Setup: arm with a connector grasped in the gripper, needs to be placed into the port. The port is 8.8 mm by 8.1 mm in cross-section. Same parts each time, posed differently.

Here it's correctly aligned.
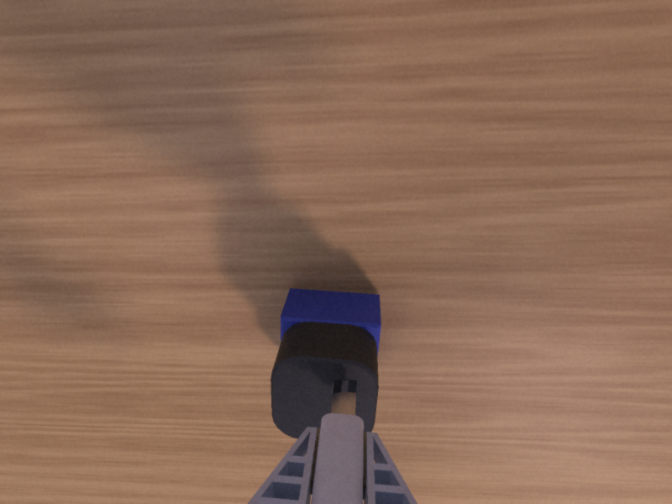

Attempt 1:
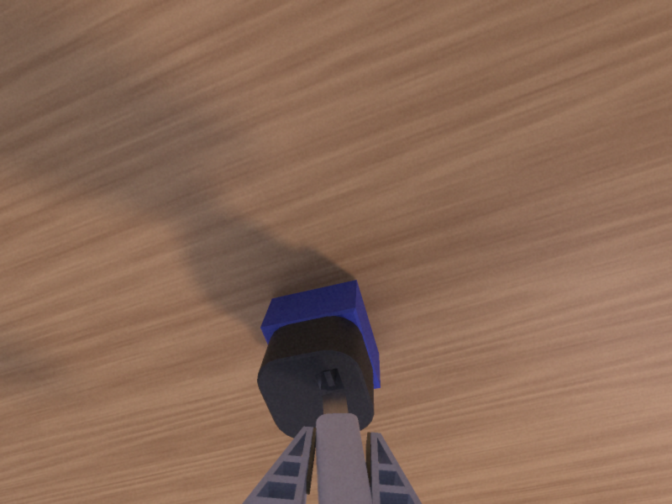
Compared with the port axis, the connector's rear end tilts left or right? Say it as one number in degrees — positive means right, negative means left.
9
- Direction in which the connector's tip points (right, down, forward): [-0.08, -0.39, 0.92]

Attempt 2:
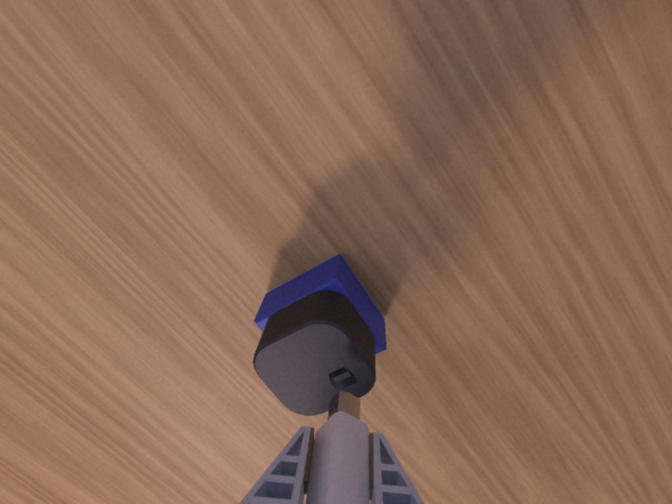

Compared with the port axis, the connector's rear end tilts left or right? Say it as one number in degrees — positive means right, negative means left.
0
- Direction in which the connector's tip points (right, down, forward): [0.07, -0.42, 0.91]

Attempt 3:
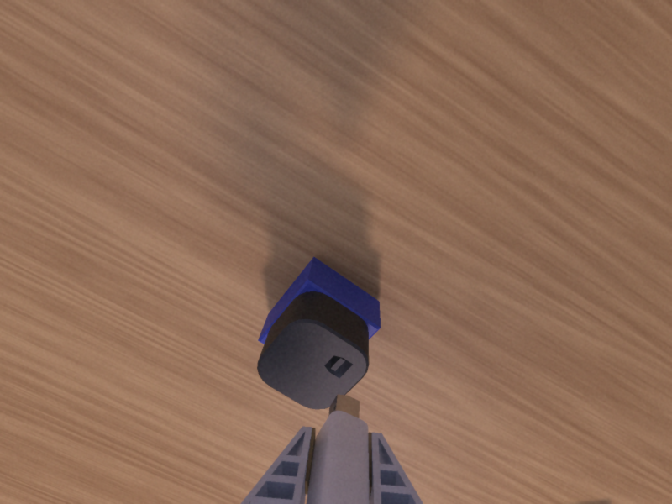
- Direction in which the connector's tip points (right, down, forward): [0.06, -0.32, 0.94]

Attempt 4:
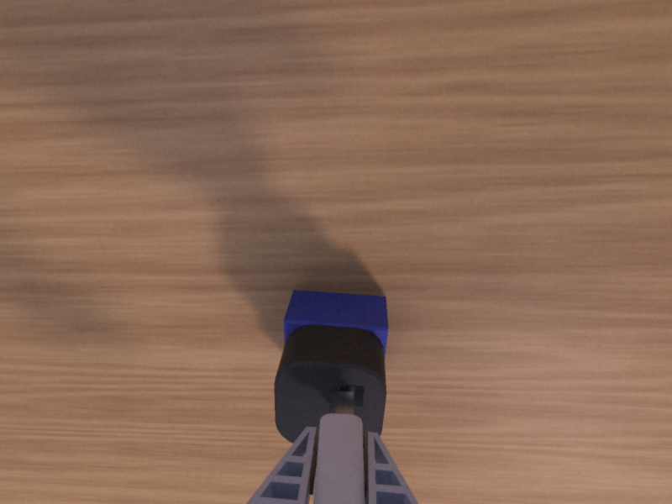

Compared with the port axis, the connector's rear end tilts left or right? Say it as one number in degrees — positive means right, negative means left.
2
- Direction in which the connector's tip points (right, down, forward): [0.03, -0.43, 0.90]

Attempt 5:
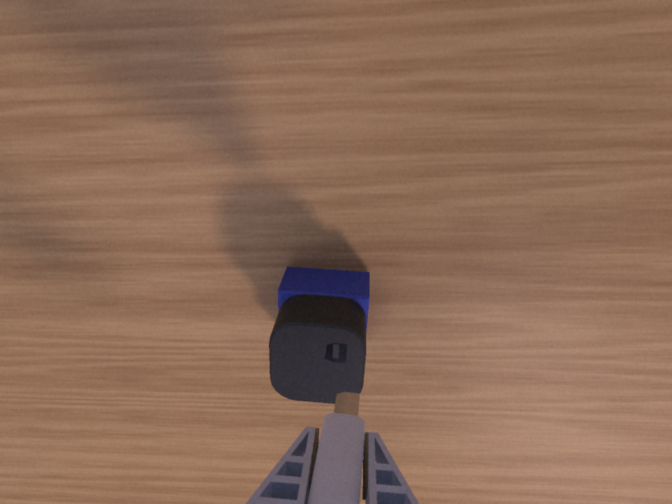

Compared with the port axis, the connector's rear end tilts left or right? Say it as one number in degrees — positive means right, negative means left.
-3
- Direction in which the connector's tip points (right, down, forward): [0.12, -0.42, 0.90]

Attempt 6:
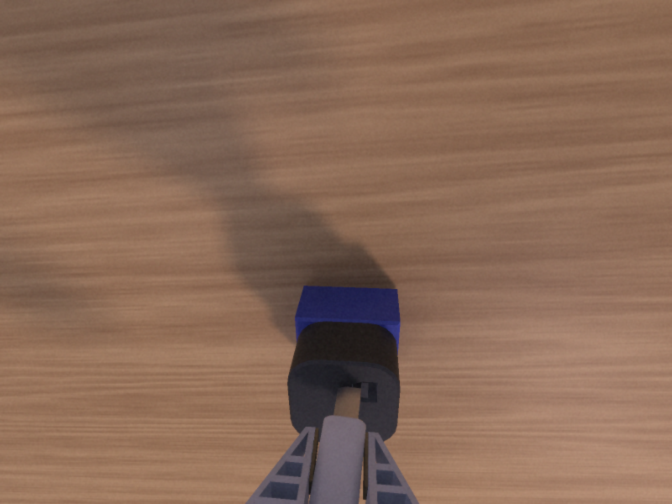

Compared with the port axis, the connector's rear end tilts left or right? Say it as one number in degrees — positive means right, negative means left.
-3
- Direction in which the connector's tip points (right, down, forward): [0.14, -0.60, 0.79]

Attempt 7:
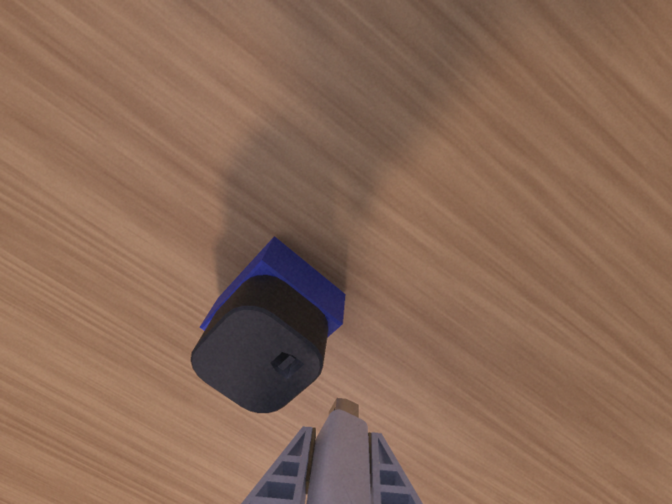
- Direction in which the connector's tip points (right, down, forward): [0.05, -0.23, 0.97]
